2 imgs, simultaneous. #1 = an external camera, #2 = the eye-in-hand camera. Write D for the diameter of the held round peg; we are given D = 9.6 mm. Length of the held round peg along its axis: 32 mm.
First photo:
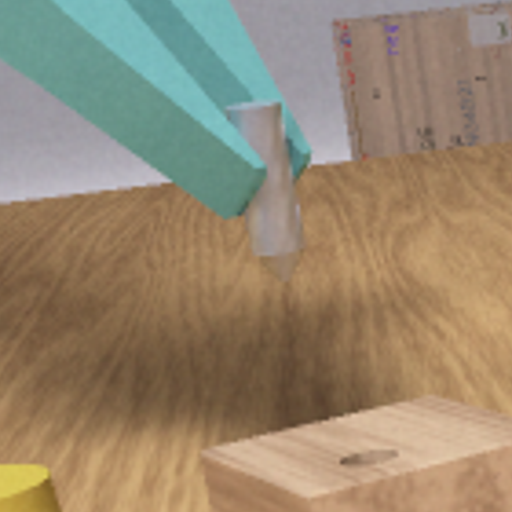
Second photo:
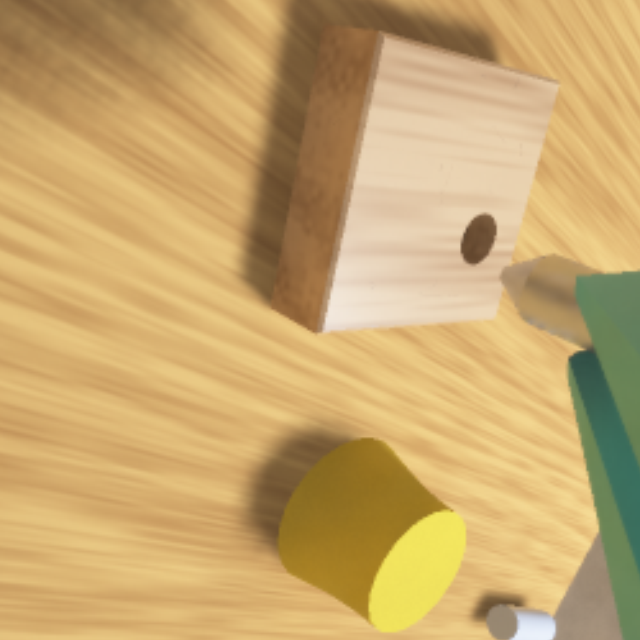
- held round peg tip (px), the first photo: (285, 280)
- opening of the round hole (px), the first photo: (368, 457)
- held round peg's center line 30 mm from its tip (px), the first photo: (254, 114)
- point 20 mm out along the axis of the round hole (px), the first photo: (350, 343)
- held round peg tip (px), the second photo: (505, 273)
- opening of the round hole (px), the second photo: (479, 239)
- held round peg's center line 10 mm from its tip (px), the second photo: (570, 301)
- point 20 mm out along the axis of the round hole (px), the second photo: (572, 271)
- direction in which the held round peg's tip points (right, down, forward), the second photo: [-0.66, -0.37, 0.66]
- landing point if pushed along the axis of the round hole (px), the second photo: (364, 220)
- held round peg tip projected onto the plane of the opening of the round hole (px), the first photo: (309, 429)
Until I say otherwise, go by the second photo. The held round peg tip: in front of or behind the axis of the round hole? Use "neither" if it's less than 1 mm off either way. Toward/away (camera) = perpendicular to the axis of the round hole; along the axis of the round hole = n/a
in front
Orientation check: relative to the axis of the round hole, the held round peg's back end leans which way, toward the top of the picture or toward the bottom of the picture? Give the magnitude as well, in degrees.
down, 1.8°
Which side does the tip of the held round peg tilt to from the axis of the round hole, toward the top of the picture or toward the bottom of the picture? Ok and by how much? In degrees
up, 1.8°
